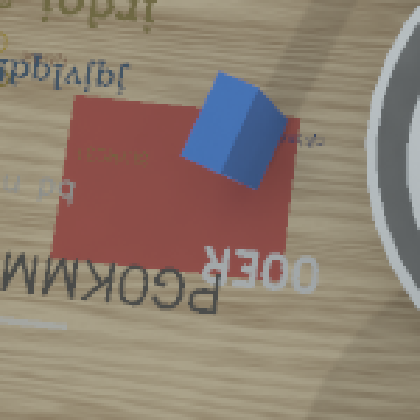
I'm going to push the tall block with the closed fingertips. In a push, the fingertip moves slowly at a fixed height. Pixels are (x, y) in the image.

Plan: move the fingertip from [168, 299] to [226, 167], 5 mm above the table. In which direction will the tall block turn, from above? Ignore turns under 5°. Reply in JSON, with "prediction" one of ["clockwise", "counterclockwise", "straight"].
{"prediction": "clockwise"}
